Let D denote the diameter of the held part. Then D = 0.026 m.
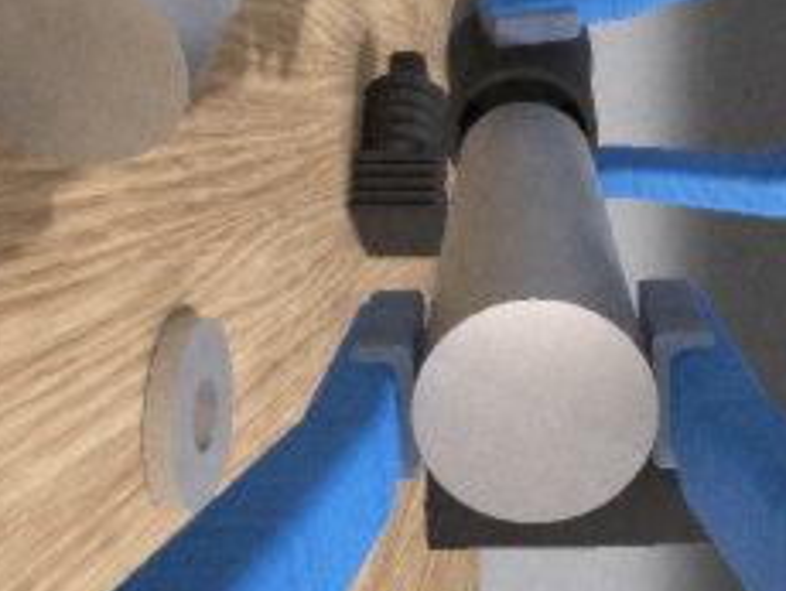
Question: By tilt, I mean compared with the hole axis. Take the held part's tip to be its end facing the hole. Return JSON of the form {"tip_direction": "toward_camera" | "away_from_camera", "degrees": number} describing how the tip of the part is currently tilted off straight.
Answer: {"tip_direction": "away_from_camera", "degrees": 14}
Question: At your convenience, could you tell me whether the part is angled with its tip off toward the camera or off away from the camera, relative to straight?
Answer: Away
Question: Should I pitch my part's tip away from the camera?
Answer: No.
